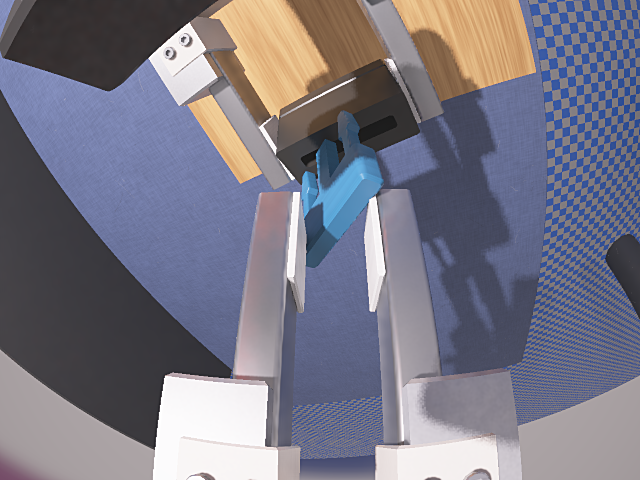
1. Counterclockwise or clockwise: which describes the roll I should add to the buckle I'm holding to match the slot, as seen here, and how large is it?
Clockwise, 35°.

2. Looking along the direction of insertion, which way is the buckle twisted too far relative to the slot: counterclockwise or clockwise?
counterclockwise

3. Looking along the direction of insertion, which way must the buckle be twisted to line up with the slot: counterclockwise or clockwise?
clockwise

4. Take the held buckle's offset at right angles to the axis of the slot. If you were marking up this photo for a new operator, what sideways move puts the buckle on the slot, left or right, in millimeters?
Right, 8.2 mm

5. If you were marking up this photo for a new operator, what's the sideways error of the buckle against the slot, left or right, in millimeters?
Left, 8.2 mm

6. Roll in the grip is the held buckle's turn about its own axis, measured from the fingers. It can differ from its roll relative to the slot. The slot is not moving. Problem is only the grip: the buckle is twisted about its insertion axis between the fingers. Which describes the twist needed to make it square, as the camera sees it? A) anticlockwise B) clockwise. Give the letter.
A

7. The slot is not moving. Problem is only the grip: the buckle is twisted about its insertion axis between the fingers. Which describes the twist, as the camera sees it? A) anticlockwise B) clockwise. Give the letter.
B

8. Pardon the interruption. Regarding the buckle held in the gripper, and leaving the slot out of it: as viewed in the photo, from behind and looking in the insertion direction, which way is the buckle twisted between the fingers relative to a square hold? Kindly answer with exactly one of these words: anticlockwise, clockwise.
clockwise
